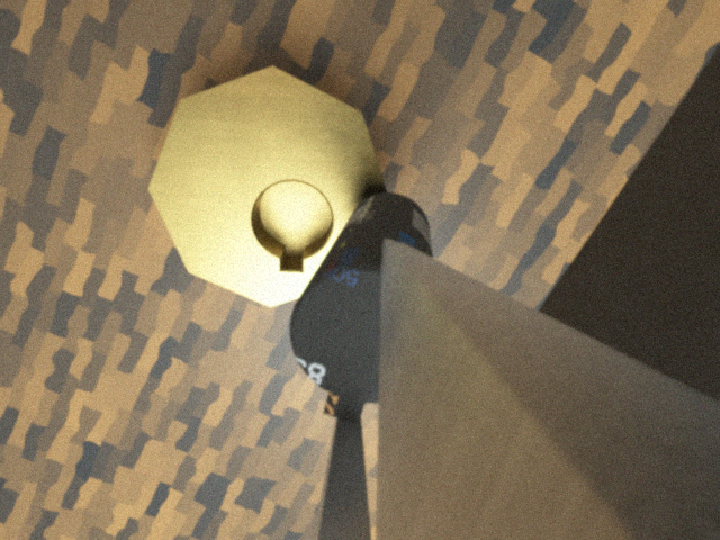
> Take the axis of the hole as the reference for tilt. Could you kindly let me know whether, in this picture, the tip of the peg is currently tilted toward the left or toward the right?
The tip is tilted toward the right.
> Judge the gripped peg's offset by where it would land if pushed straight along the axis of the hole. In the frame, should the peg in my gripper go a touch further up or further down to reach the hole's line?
up
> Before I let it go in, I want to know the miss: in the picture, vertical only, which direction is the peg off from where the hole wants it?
Down
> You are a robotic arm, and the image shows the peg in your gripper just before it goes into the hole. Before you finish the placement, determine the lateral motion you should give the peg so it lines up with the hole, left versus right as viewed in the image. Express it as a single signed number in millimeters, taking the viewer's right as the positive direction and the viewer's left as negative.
-43 mm
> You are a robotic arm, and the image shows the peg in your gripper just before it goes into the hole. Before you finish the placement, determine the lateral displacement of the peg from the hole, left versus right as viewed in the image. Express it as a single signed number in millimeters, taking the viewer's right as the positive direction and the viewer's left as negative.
+43 mm
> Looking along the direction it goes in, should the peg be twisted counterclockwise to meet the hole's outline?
Yes.
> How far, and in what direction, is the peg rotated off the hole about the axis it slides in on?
11 degrees clockwise
